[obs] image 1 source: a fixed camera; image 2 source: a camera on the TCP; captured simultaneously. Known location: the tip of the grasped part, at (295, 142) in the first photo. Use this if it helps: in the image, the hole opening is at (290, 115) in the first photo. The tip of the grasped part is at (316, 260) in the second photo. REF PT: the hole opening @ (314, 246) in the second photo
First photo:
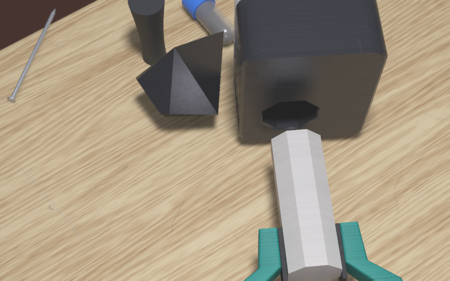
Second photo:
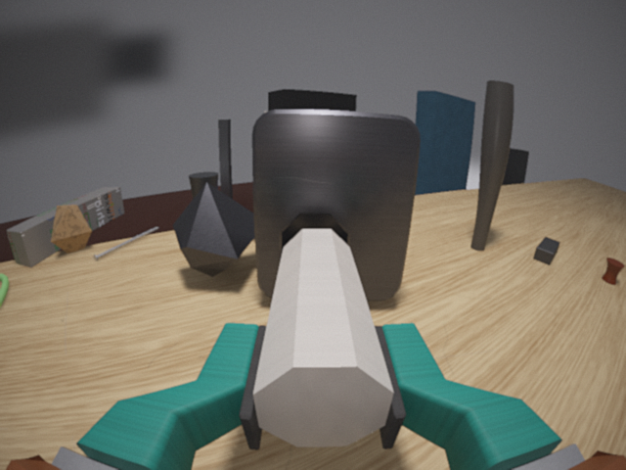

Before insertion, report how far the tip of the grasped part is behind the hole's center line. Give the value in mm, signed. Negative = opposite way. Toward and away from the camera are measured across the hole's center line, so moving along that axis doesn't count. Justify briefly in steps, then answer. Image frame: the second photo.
The second photo: tip at (316, 260), hole at (314, 246)
The first photo: tip at (295, 142), hole at (290, 115)
Let g be the gap along the axis, d the offset away from the second photo's camera, and s the offset to the right in the second photo
s ≈ 0.8 mm
In the second photo it looks 5.3 mm out along the axis: 0.41 g + 0.91 d - 0.01 s = 5.3
In the first photo it looks 14.5 mm out along the axis: 0.88 g + 0.47 d + 0.04 s = 14.5
Solving: g = 17.5 mm, d = -2.1 mm
So: -2.1
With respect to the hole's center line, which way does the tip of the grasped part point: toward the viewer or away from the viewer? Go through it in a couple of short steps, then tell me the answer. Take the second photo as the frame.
Tip at (316, 260)
50 mm back along its center line: (320, 337)
If it were straight, that would be at (318, 343)
The difference has a component of 6.4 px toward the viewer
At about 2.81 px/mm, that's 6.4 / 2.81 = 2.3 mm
Its back end leans asin(2.3 / 50) = 3° that way, so its tip points away from the viewer
So: Away
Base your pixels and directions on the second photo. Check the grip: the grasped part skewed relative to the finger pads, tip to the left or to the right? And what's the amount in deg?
Left, 1 degree
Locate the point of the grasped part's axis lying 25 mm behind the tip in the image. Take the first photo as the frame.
(301, 183)
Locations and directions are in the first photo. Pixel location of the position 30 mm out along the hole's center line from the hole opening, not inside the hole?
(296, 165)
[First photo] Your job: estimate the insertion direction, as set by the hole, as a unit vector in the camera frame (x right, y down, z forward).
[-0.07, -0.89, 0.45]
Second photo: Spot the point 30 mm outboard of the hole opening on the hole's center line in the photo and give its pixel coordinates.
(314, 279)
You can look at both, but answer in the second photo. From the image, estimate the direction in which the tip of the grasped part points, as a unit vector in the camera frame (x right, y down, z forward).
[-0.01, -0.33, 0.94]
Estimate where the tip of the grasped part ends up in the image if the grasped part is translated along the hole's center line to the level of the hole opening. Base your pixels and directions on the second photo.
(316, 242)
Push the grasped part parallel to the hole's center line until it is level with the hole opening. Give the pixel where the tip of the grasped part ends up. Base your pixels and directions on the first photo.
(291, 114)
